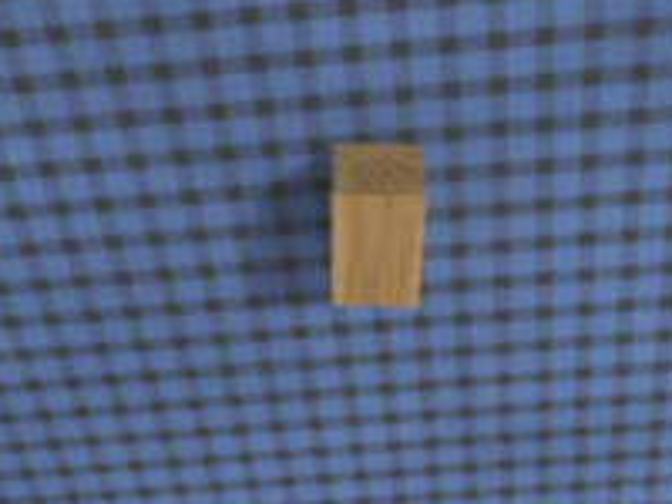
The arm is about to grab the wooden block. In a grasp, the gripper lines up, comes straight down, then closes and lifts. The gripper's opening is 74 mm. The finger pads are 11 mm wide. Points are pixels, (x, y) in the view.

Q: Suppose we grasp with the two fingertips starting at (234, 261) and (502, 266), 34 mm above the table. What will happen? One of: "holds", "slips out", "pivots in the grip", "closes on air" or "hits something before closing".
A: closes on air
